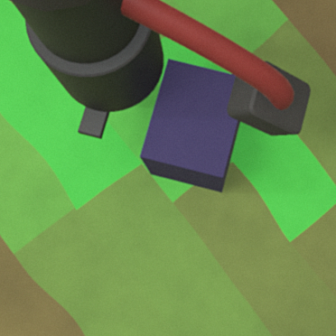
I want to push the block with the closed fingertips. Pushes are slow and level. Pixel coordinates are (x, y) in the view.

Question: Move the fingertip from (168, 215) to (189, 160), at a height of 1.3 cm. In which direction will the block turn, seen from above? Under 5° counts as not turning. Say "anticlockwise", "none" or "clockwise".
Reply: none
